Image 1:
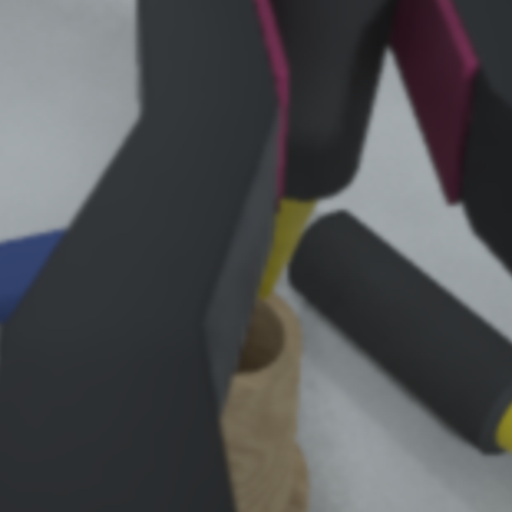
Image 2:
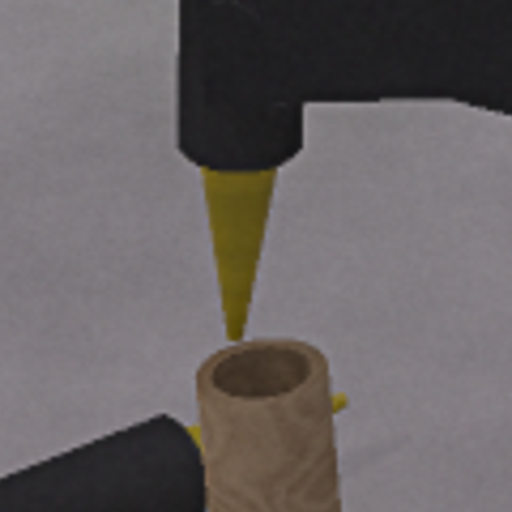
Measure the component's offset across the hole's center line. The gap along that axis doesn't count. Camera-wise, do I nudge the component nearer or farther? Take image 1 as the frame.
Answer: nearer
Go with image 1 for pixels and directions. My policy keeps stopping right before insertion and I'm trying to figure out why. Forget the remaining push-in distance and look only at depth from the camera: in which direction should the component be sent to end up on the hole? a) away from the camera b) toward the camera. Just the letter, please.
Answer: b
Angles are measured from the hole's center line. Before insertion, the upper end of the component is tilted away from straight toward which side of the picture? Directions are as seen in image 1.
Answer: Right
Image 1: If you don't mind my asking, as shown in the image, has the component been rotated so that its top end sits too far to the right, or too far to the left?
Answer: Its top end sits 5° too far to the right.
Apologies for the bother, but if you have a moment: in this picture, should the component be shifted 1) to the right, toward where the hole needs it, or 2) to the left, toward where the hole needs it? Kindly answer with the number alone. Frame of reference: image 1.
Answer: 2
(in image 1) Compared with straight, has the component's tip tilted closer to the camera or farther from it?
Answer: Farther from the camera.
